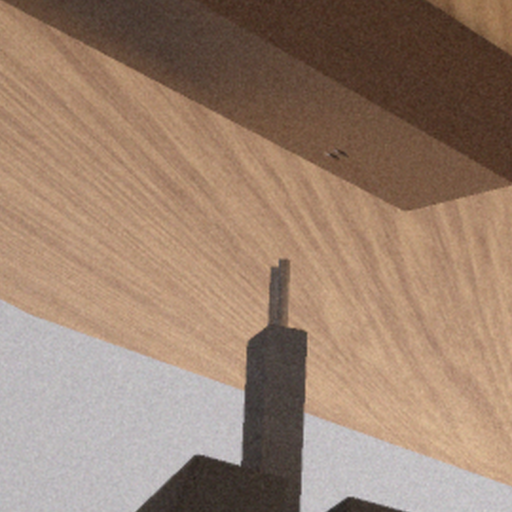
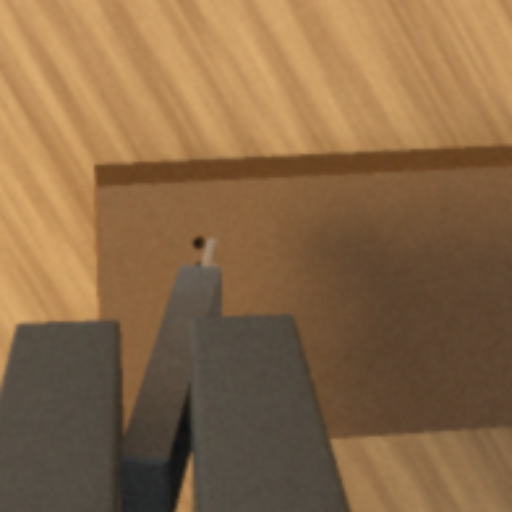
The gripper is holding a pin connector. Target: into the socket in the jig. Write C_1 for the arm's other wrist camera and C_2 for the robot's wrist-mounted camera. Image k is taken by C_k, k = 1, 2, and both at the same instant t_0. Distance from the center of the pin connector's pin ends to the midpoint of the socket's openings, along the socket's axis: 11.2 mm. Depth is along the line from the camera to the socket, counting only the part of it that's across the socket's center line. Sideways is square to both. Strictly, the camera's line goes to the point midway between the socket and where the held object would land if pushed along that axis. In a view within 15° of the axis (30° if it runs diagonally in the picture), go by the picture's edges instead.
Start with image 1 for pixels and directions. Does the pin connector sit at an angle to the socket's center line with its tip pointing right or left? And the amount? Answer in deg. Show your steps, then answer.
Tip at (280, 264)
10 mm back along its center line: (275, 367)
If it were straight, that would be at (239, 361)
The difference has a component of 35.5 px right
At about 11.86 px/mm, that's 35.5 / 11.86 = 3.0 mm
Its back end leans asin(3.0 / 10) = 17° that way, so its tip points left
Final answer: 17° left

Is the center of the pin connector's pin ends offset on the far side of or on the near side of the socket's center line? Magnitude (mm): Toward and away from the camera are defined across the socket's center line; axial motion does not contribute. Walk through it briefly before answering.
Image 1: tip at (280, 264), socket at (336, 154)
Image 2: tip at (213, 255), socket at (200, 255)
Let g be the gap along the axis, d the offset away from image 1's camera, and s the offset to the right in image 1
s ≈ -0.8 mm
In image 1 it looks 11.6 mm out along the axis: 0.97 g + 0.25 d = 11.6
In image 2 it looks 0.4 mm out along the axis: 0.29 g - 0.95 d - 0.11 s = 0.4
Solving: g = 11.2 mm, d = 3.1 mm
Final answer: 3.1 mm to the far side

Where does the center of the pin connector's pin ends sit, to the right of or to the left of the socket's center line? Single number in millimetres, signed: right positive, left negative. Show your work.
Tip at (280, 264), socket at (336, 154)
Gap along the axis ≈ 11.2 mm
Pushed straight in, it lands at (325, 158)
Its miss has a component of 9.2 px left
Scale that way ≈ 11.73 px/mm
Offset = 9.2 / 11.73 = 0.8 mm
Final answer: -0.8

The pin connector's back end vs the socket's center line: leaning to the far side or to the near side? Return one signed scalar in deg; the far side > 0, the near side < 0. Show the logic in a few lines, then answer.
If it were straight, the pin connector would be seen about 81° from end-on
It's seen about 71° from end-on
Its back end leans 81 - 71 = 10° to the near side, so its tip points to the far side
Final answer: -10
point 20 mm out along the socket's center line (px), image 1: (254, 351)
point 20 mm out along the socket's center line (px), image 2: (224, 321)
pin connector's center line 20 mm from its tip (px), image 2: (176, 384)
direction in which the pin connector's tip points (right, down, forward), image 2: [0.14, -0.33, 0.94]
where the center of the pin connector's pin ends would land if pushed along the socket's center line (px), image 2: (200, 223)
